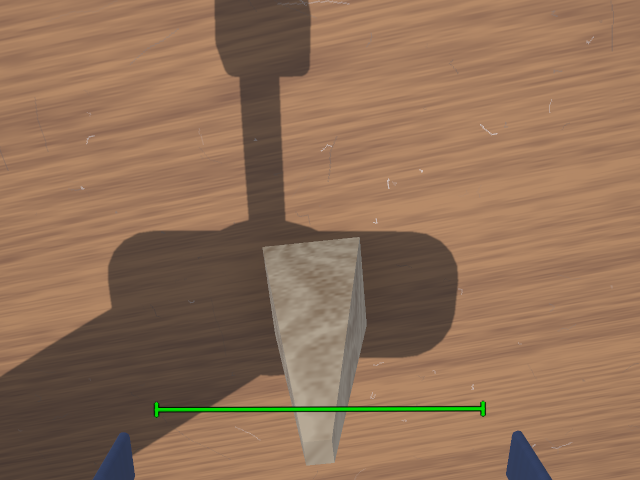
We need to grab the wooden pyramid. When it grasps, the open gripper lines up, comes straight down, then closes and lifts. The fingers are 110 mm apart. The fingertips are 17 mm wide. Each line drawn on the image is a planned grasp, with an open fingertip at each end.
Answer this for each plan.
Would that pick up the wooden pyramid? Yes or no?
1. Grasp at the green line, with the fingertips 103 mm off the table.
Yes
